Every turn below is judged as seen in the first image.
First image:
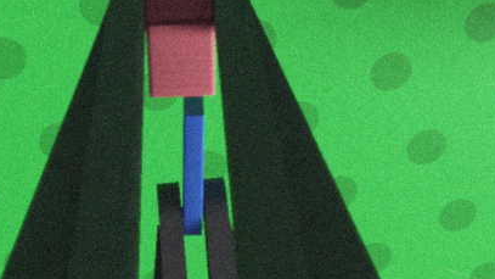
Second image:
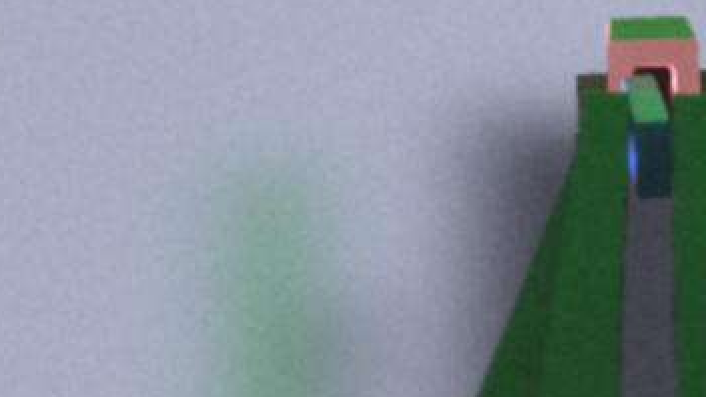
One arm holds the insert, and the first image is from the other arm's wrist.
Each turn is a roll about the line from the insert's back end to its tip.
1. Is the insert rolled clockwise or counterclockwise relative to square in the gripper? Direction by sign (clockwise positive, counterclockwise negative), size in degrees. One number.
4
